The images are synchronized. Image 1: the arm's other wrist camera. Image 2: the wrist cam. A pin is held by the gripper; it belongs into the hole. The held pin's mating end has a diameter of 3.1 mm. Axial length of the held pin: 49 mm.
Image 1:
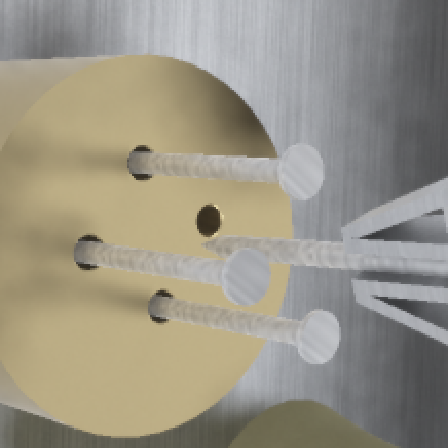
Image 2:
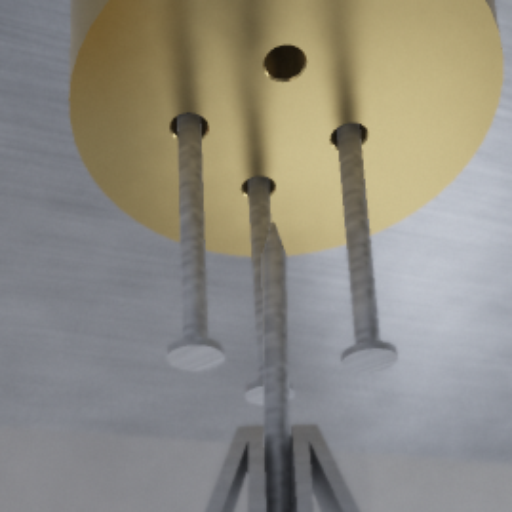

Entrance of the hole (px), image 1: (209, 220)
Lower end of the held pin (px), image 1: (202, 244)
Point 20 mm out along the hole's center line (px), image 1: (303, 230)
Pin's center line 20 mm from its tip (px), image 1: (306, 252)
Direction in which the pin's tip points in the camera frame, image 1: [-0.75, -0.05, 0.66]
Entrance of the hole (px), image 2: (285, 64)
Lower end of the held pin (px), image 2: (273, 223)
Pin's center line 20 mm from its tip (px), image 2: (275, 366)
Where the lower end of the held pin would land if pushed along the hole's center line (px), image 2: (268, 140)
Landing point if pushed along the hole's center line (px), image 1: (145, 237)
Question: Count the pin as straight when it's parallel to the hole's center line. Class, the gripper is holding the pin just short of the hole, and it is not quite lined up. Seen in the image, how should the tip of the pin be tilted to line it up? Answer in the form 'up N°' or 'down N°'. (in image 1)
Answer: up 1.9°
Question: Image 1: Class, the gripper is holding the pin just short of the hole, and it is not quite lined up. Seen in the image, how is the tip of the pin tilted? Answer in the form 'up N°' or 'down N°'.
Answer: down 1.9°
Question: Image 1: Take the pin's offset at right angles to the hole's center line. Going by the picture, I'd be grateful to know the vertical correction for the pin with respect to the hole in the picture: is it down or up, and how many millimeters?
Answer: Up, 3.5 mm
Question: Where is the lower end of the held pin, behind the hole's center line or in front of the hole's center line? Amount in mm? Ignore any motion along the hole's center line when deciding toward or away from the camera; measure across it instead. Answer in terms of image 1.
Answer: 11.3 mm in front
